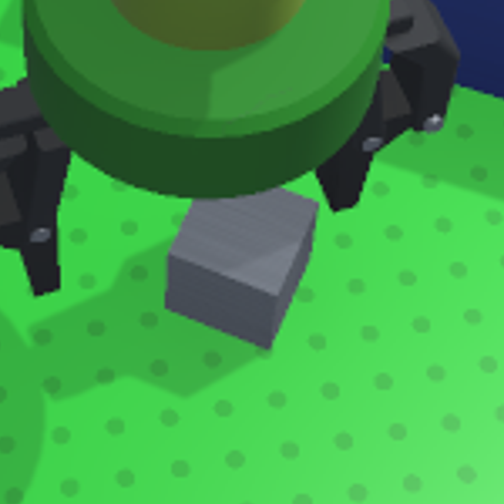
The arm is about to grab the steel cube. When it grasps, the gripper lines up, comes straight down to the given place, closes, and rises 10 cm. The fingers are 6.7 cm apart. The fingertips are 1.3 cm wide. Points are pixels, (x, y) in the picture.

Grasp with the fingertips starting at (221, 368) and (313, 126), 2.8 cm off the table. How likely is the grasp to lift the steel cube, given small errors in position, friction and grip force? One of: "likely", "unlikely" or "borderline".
borderline
